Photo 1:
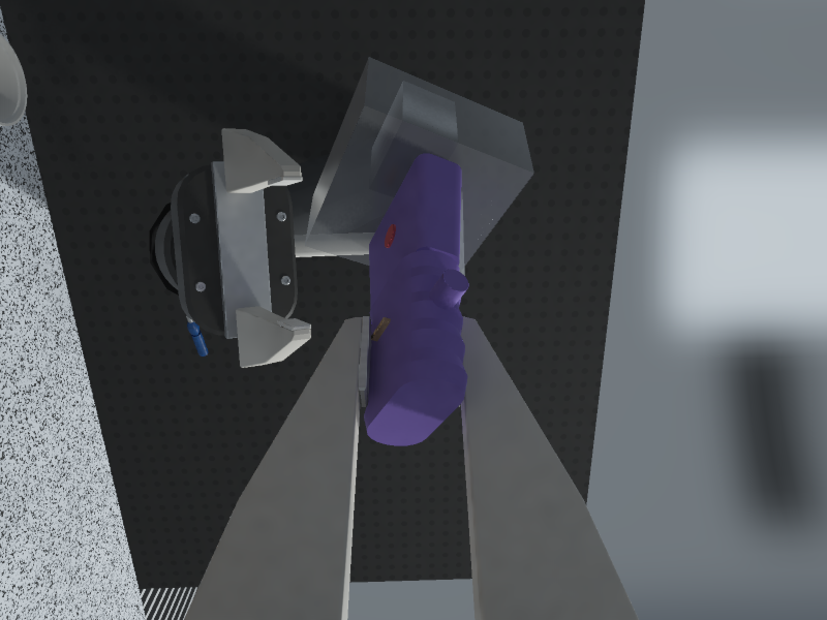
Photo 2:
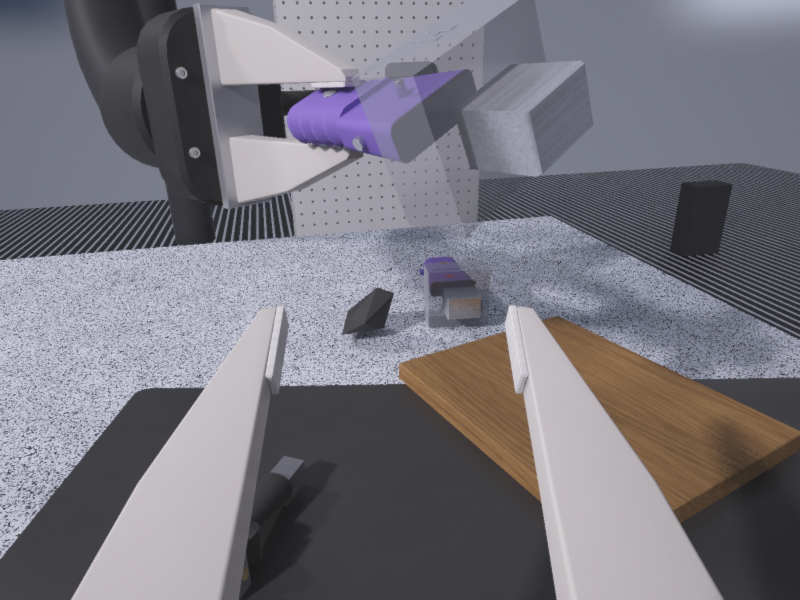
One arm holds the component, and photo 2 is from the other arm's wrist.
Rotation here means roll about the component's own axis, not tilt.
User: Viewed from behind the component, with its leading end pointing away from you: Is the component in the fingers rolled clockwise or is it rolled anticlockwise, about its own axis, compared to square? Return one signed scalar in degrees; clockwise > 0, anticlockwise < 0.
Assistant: 24.2
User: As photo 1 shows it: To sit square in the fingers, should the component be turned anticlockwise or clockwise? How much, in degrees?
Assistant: 24.2° anticlockwise
